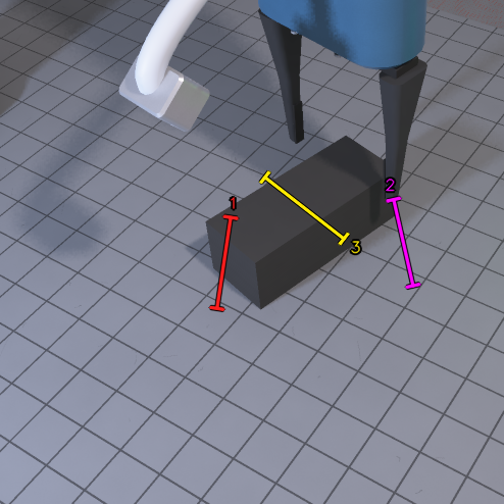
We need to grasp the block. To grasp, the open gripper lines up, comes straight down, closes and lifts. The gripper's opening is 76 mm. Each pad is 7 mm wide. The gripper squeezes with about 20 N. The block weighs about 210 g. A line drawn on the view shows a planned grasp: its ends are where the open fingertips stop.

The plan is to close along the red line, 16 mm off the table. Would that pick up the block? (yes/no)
no
